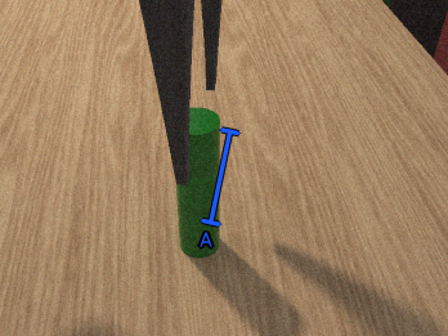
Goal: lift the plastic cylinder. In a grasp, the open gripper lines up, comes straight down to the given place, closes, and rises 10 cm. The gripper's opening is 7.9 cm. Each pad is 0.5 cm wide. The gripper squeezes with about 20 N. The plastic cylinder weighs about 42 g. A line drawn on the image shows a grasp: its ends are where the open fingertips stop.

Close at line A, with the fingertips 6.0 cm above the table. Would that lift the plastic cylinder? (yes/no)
no
